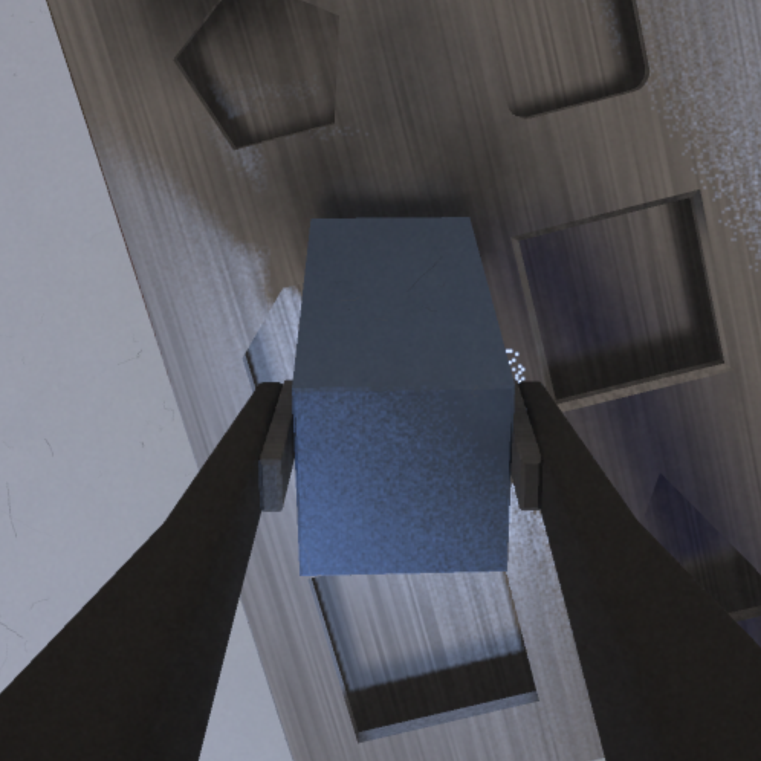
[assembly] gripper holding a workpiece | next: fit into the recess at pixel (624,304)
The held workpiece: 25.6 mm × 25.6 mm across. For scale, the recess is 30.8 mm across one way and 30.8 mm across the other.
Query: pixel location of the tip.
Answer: (390, 291)

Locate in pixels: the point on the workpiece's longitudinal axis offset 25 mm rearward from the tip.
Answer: (394, 352)

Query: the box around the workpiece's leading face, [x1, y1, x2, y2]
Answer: [310, 216, 469, 362]

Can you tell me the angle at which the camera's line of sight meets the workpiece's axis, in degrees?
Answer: 21.2°

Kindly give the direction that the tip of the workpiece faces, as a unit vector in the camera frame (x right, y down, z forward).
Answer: [-0.05, -0.41, 0.91]

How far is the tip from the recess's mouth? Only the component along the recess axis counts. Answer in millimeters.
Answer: 10.4 mm

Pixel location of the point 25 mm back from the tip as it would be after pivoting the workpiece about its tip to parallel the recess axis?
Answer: (390, 328)

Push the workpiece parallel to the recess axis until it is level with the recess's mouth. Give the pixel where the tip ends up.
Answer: (391, 277)

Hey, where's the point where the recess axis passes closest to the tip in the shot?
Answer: (635, 319)

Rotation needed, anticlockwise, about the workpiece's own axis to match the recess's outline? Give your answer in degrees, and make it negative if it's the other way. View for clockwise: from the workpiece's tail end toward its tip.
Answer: 14.2

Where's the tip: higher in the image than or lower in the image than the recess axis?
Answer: Higher

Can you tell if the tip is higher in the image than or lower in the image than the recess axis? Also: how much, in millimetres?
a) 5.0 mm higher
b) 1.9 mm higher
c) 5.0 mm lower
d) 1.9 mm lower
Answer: a

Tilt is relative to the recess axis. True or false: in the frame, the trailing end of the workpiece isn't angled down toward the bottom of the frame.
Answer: False

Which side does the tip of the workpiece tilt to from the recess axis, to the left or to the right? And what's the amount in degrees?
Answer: Left, 1.6°
